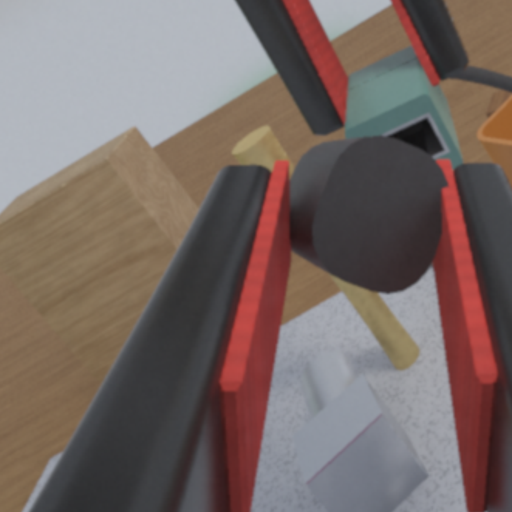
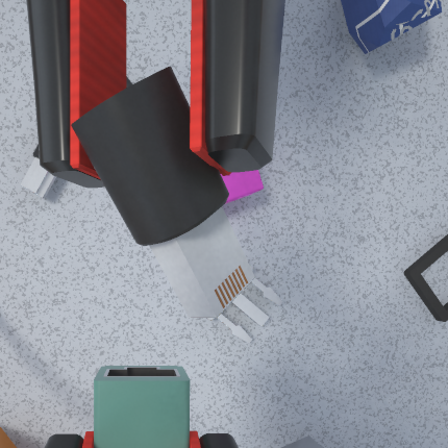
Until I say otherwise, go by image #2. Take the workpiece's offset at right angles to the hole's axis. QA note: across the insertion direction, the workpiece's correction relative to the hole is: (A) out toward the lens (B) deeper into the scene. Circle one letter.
B

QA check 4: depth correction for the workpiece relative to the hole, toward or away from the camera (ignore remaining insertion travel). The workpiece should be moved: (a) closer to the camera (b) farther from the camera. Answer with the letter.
b

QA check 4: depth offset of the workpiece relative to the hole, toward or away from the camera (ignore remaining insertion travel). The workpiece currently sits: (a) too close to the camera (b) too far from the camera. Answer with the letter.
a

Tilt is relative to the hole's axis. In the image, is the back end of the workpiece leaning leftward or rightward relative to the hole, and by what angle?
Leftward, 27°

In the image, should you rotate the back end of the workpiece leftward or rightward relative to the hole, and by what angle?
Rightward, 27°

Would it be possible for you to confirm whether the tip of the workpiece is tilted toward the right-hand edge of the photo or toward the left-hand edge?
It is tilted toward the right-hand edge.

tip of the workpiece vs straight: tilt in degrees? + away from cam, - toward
+23°

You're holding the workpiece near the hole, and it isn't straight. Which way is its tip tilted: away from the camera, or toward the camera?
away

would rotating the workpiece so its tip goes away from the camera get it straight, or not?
no

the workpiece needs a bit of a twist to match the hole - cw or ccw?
cw

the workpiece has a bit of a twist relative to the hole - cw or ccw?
ccw

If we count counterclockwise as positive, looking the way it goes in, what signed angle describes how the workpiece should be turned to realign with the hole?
-37°

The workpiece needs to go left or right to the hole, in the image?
Left

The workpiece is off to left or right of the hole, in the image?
Right

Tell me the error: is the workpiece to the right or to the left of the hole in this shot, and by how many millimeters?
To the right, 14.2 millimeters
